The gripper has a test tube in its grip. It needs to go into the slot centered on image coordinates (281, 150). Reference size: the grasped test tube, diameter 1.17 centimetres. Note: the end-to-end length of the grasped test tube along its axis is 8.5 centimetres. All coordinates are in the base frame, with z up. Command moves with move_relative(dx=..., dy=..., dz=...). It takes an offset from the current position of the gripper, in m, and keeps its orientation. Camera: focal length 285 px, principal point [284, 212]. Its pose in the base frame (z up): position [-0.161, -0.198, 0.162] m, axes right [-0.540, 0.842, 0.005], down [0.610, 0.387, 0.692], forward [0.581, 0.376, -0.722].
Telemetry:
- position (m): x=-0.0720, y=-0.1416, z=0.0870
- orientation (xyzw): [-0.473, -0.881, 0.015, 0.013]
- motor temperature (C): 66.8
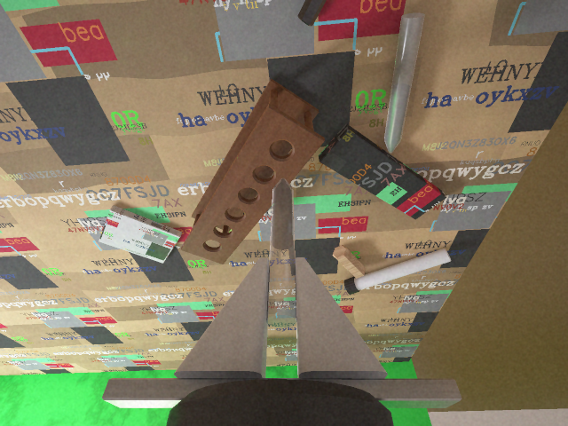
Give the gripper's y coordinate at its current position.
-0.1416

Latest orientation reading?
[-0.473, -0.881, 0.015, 0.013]
